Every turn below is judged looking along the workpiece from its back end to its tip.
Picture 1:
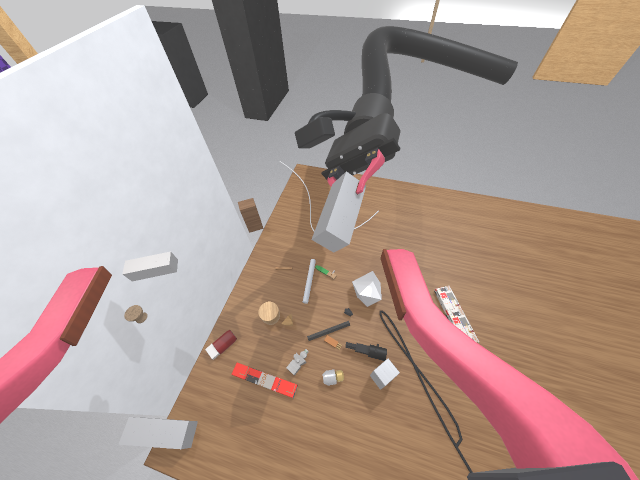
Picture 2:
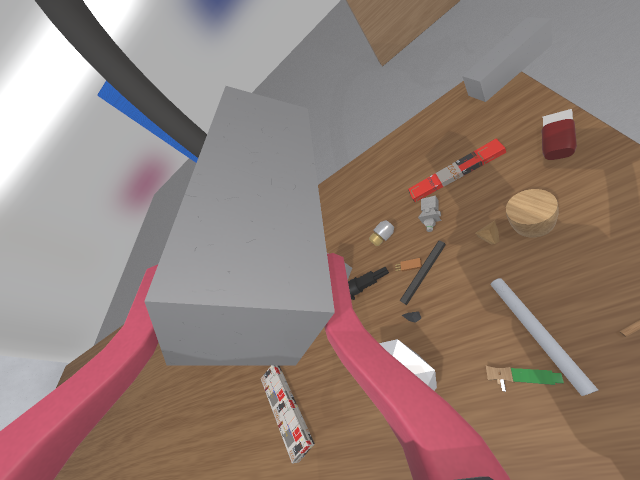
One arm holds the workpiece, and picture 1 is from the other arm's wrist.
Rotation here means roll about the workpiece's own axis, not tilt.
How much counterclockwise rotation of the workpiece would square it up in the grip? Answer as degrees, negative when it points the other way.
17
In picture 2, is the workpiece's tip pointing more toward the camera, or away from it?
away
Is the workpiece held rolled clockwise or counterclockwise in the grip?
clockwise
